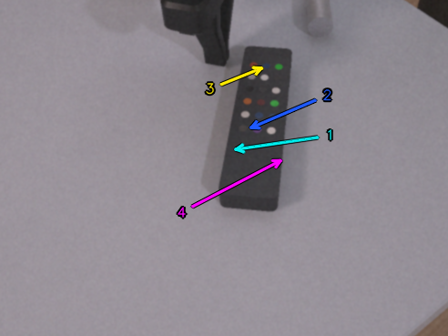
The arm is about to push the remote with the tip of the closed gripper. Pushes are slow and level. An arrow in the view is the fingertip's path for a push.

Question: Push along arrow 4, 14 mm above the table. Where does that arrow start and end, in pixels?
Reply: From [192, 206] to [280, 160]

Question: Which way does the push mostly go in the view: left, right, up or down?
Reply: right

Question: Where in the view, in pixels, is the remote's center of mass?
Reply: [259, 119]

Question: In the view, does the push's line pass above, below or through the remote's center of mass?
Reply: Below it

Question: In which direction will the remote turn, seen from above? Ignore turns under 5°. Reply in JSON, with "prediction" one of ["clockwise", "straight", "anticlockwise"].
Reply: {"prediction": "anticlockwise"}
